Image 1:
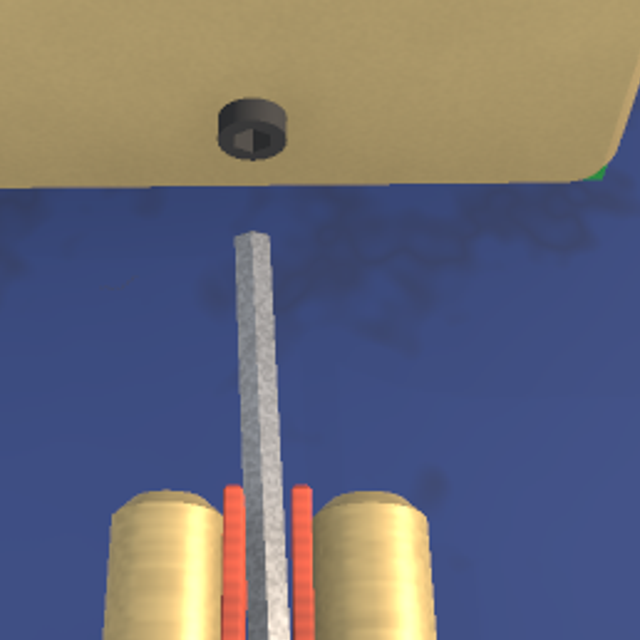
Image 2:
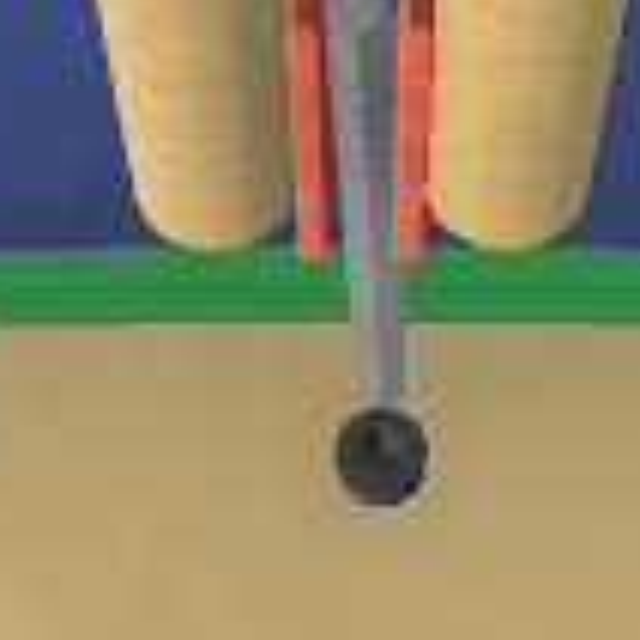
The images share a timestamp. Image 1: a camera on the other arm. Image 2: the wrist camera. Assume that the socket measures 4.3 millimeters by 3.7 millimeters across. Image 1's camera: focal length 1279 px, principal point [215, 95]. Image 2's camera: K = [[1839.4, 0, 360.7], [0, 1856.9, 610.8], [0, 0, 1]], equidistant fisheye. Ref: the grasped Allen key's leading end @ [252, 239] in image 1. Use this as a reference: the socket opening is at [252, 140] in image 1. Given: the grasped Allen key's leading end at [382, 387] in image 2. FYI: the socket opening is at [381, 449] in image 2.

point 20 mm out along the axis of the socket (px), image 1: [251, 312]
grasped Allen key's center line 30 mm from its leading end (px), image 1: [265, 552]
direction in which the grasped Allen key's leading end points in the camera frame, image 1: [-0.02, -0.82, 0.57]
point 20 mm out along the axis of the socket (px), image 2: [384, 331]
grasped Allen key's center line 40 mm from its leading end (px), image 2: [358, 30]
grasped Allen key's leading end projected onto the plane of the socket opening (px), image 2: [380, 455]
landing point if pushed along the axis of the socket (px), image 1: [252, 138]
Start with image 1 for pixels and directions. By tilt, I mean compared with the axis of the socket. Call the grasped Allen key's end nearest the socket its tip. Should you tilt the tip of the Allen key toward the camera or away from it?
away
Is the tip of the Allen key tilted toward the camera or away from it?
toward
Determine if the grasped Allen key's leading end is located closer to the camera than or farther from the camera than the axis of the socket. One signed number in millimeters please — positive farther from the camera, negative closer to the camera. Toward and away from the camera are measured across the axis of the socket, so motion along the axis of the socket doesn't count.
-0.5
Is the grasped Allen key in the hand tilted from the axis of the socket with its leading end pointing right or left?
left
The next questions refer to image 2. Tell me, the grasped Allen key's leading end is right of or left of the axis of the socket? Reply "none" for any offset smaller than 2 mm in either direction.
none
